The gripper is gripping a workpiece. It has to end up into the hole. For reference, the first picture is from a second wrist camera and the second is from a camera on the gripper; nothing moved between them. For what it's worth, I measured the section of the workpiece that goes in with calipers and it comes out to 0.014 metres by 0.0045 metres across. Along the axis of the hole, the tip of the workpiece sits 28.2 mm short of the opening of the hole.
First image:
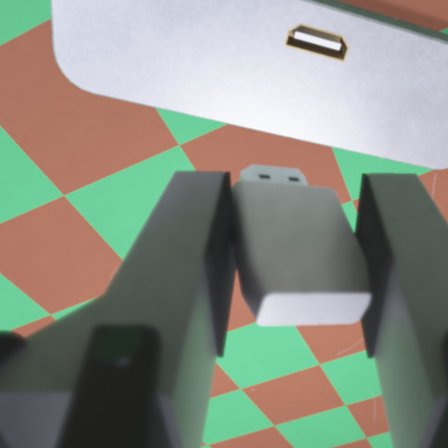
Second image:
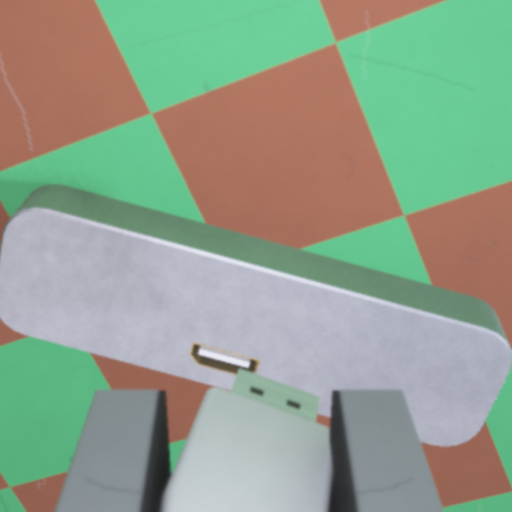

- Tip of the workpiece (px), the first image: (273, 174)
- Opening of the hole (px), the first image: (318, 42)
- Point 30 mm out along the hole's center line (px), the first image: (339, 89)
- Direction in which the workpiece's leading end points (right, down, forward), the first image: [-0.21, -0.72, 0.67]
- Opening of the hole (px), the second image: (223, 361)
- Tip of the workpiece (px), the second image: (276, 392)
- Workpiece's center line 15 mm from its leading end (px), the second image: (258, 457)
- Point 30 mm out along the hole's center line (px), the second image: (203, 480)
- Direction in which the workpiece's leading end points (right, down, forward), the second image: [0.21, -0.23, 0.95]
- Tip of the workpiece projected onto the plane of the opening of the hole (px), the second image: (281, 291)
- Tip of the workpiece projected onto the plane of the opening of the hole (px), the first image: (267, 118)
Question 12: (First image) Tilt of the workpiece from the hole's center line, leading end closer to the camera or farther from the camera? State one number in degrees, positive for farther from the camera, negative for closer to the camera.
-7.6
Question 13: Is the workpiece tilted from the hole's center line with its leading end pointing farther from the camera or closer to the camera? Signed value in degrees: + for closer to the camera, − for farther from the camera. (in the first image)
7.6
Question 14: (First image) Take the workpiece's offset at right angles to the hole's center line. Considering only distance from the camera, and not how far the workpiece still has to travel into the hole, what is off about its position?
It is too far from the camera
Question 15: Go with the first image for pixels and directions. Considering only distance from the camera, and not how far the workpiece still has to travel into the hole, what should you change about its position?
Move it closer to the camera
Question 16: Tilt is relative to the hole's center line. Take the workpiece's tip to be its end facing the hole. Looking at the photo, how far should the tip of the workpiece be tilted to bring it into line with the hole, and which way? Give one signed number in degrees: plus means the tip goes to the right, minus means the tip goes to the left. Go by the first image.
5.7°
